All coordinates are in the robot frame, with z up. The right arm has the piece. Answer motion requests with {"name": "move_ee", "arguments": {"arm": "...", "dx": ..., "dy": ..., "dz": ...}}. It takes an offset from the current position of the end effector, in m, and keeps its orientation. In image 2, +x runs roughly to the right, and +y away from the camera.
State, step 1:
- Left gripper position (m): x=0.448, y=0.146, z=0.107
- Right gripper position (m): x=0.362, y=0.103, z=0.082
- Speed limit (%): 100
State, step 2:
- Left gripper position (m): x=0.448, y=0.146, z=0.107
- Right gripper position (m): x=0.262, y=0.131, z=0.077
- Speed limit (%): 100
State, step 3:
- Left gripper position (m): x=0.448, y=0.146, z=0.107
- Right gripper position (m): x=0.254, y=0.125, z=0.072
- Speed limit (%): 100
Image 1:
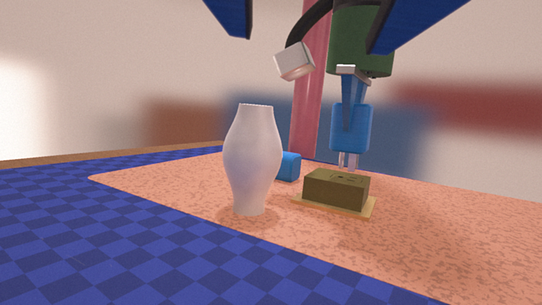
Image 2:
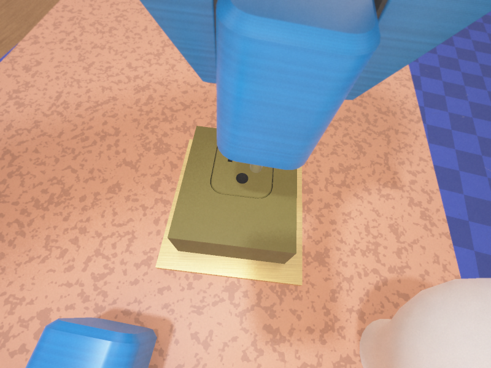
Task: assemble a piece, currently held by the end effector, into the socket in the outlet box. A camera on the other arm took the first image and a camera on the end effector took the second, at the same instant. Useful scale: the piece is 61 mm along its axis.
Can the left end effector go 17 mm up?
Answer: {"name": "move_ee", "arguments": {"arm": "left", "dx": 0.000, "dy": 0.000, "dz": 0.017}}
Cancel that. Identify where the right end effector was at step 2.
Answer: x=0.262, y=0.131, z=0.077
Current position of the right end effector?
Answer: x=0.254, y=0.125, z=0.072
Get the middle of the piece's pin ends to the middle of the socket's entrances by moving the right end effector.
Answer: {"name": "move_ee", "arguments": {"arm": "right", "dx": -0.005, "dy": 0.000, "dz": -0.010}}
